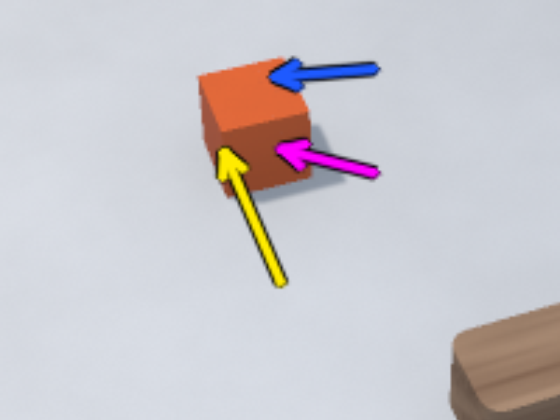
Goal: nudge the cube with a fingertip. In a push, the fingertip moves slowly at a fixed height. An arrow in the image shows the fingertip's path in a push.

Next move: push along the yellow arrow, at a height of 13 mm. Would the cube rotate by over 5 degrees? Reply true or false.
true
